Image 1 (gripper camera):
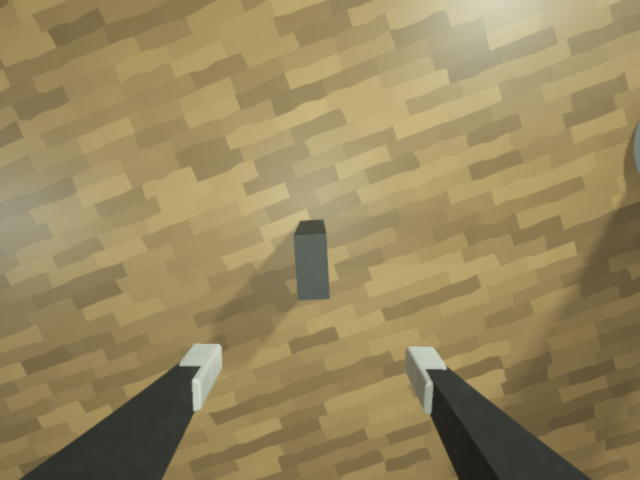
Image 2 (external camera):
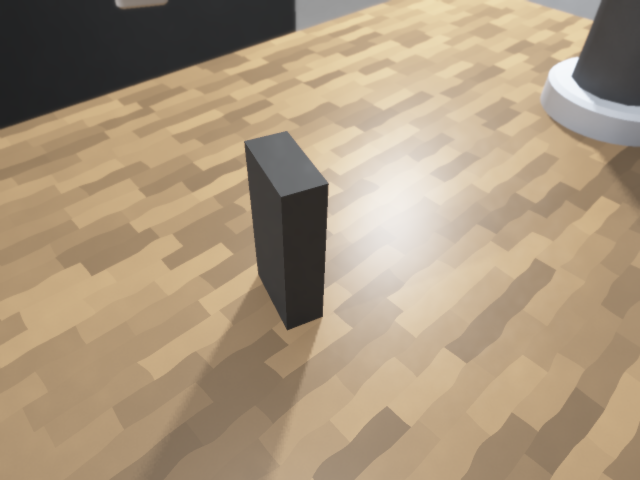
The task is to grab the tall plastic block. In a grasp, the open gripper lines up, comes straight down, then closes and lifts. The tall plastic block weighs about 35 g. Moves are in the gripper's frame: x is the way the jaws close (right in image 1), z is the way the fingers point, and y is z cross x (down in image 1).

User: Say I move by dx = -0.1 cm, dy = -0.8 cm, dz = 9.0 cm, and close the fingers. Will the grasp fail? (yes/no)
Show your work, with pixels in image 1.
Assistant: Open fingertips: (262, 269) and (366, 270)
Their height above the table: 4.0 cm
Way in: clear.
The fingers overlap it by 3.1 cm from their tips.
Width at the pads: 1.6 cm
Once gripped, the pads press on it head-on.
Weight: about 35 g
Center of mass: (312, 253), 0.9 cm horizontally from the middle of where it's gripped
The pads can hold that.
Answer: no

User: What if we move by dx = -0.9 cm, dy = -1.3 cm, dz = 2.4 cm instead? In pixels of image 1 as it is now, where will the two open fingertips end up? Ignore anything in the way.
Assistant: (215, 296) and (369, 298)

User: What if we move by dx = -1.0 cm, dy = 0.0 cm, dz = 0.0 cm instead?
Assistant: (192, 356) and (375, 358)

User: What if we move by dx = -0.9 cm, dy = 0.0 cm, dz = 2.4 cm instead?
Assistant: (215, 327) and (367, 329)

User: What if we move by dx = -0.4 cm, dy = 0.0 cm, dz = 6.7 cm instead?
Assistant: (248, 294) and (365, 296)

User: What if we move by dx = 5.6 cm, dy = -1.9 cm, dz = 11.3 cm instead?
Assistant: (354, 245) and (448, 247)

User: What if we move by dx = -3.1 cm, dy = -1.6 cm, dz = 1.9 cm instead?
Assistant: (152, 291) and (313, 293)

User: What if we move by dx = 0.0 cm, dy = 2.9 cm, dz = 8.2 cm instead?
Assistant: (261, 333) and (366, 334)

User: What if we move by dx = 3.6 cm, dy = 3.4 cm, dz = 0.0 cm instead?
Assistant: (326, 448) and (499, 450)
